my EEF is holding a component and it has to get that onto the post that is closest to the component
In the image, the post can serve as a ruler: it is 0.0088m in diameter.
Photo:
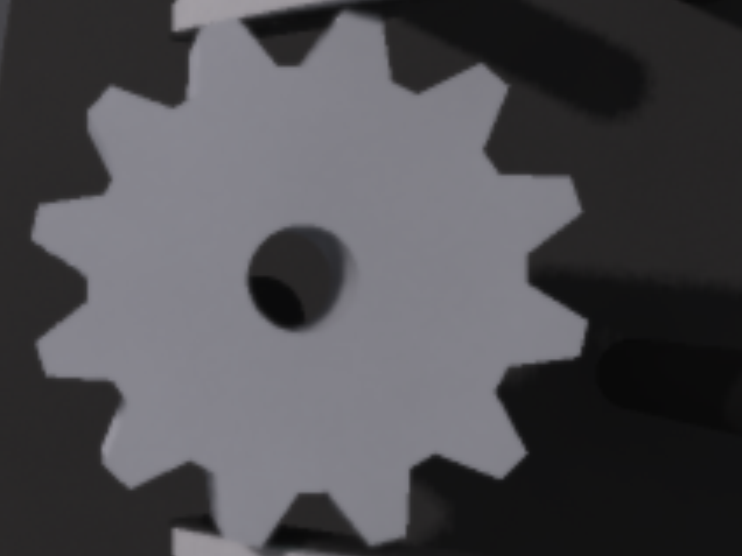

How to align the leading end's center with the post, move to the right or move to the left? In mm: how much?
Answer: left, 1 mm
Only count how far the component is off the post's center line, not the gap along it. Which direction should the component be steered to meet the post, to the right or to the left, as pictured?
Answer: It should be steered to the left.
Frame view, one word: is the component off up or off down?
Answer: up
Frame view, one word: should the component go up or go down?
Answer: down
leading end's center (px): (281, 280)
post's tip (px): (258, 319)
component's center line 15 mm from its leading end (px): (301, 279)
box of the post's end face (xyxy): [213, 275, 304, 364]
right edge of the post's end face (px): (304, 320)
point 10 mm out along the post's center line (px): (269, 322)
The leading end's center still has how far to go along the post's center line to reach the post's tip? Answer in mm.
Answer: Unclear when looking along the axis: probably 2 to 20 mm. A side view would settle it.
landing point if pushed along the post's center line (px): (272, 280)
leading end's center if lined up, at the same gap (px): (266, 321)
